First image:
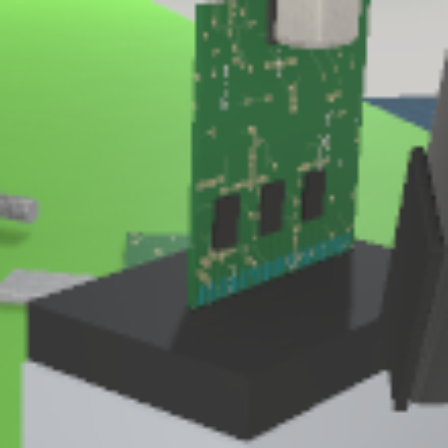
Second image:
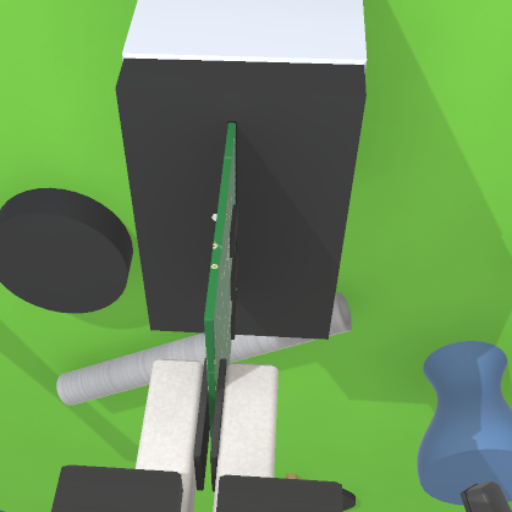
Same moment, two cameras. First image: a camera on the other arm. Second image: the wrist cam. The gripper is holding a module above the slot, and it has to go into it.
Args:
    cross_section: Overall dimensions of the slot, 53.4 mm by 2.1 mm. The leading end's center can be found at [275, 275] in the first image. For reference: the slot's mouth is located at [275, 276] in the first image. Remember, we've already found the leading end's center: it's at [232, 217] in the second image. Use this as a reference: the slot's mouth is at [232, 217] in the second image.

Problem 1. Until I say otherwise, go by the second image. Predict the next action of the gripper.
It's lined up and straight, so slide it straight in.
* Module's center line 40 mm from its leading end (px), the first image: [286, 72]
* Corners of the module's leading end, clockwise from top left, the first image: [188, 306], [344, 247], [351, 249], [195, 308]
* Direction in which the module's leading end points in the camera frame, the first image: [-0.03, 0.96, 0.27]
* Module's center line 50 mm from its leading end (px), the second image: [214, 389]
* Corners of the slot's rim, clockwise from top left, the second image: [226, 121], [236, 122], [236, 292], [229, 292]
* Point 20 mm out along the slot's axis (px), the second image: [226, 278]
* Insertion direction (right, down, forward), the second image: [0.08, -0.79, 0.60]
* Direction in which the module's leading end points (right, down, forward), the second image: [0.08, -0.79, 0.60]
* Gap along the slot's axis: 0.0002 m
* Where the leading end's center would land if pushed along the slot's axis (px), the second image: [232, 217]
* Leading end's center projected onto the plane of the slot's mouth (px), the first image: [275, 276]
